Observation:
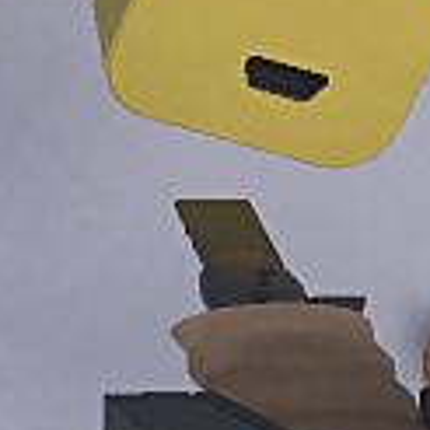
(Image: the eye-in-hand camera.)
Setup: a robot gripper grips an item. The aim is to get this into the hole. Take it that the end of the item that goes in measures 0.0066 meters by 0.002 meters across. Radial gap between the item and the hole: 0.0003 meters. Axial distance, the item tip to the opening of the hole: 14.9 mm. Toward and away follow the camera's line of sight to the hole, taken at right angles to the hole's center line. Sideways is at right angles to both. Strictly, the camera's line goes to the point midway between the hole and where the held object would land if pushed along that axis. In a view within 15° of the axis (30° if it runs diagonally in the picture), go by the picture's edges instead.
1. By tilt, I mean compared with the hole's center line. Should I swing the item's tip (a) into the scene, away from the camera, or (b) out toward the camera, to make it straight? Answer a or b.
a
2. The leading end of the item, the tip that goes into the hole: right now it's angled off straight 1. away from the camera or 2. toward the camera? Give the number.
2
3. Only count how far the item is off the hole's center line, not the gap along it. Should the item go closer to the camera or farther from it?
Closer
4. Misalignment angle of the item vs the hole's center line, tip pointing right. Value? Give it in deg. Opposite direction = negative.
-7
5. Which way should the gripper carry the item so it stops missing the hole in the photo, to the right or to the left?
It should carry it to the right.
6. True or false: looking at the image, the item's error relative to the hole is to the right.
False
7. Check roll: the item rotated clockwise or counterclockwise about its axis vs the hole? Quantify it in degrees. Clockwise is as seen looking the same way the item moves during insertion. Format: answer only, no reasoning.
Counterclockwise, 14°
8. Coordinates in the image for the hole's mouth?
(283, 80)
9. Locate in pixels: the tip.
(209, 208)
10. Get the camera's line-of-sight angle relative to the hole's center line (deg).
26°
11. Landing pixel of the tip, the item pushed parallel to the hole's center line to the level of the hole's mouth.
(189, 131)
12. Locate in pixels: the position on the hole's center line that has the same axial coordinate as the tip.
(309, 155)
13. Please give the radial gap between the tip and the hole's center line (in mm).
9.3 mm
